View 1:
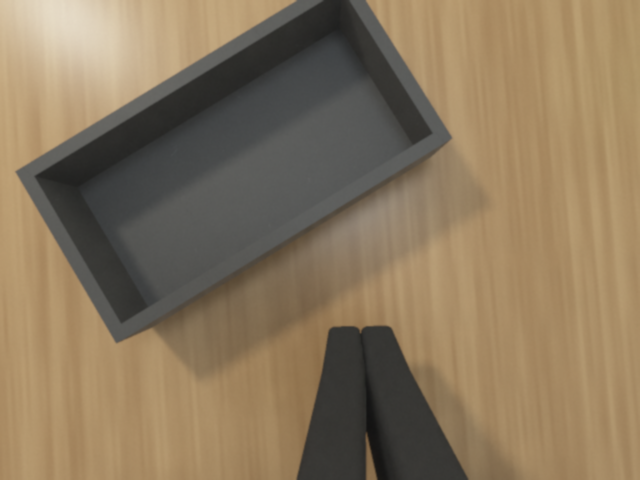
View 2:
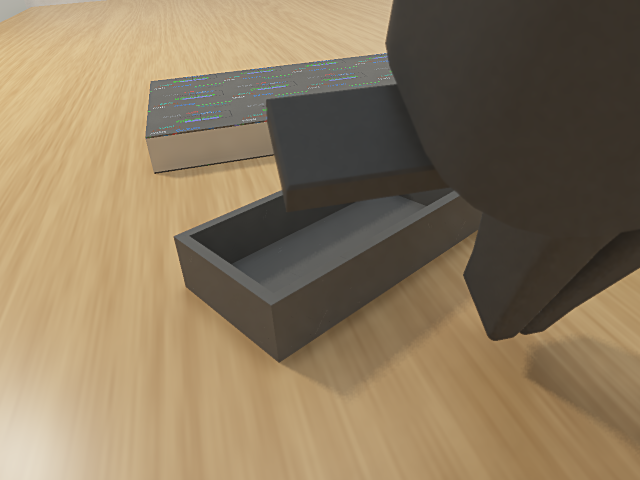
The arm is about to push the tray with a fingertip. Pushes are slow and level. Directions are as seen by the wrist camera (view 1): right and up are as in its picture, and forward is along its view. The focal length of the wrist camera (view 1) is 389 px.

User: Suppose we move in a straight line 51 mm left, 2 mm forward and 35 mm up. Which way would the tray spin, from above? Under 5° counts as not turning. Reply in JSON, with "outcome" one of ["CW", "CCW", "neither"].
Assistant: {"outcome": "CW"}
